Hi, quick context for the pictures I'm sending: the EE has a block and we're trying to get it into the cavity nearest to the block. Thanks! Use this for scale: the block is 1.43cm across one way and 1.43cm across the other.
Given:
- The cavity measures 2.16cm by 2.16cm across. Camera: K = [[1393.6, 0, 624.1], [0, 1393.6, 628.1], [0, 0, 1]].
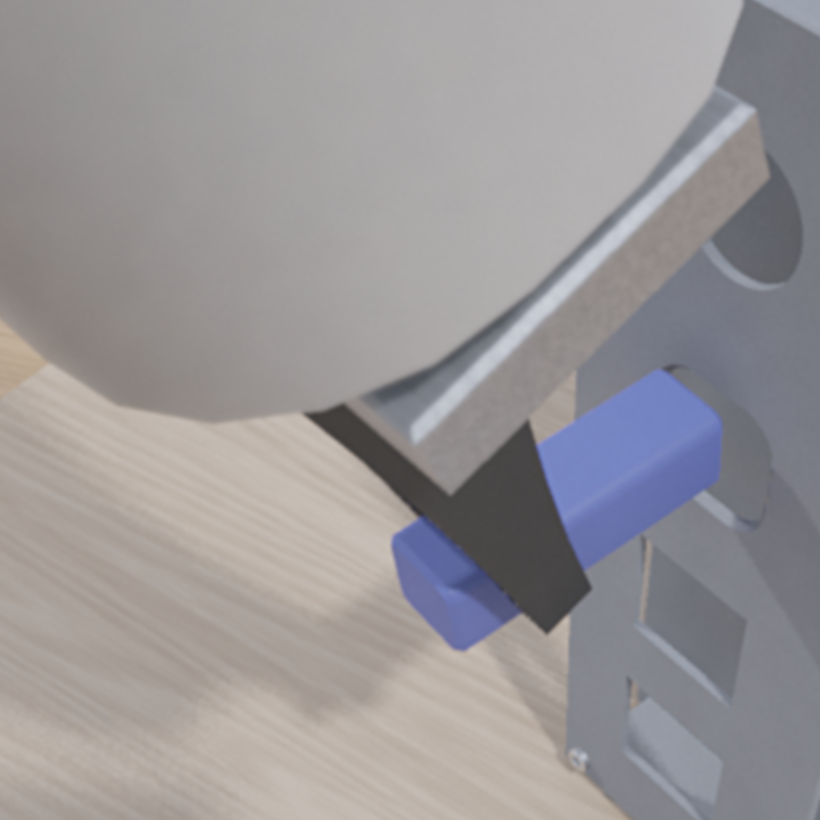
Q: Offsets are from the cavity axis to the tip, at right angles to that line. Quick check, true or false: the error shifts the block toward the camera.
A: True

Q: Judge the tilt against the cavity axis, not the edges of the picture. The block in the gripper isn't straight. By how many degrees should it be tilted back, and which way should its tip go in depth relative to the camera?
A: 5.9°, tip away from the camera

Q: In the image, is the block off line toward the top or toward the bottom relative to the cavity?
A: Toward the top
